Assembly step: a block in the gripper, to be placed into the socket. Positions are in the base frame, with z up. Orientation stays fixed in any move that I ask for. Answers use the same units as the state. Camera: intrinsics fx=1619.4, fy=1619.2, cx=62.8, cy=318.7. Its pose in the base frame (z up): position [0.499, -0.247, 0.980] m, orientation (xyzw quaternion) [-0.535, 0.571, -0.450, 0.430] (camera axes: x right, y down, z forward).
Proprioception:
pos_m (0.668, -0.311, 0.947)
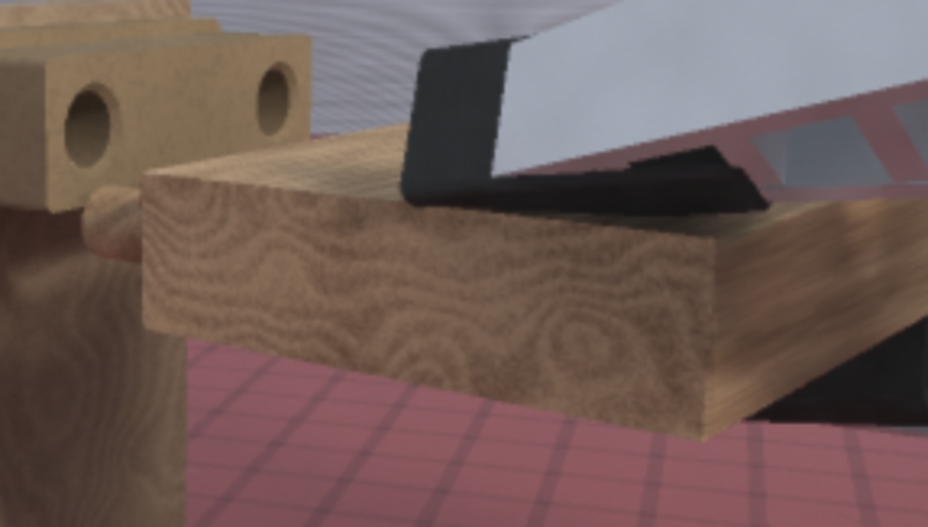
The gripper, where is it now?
(0.668, -0.311, 0.947)
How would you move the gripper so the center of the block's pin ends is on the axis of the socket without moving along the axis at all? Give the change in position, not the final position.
(0.000, 0.000, 0.010)
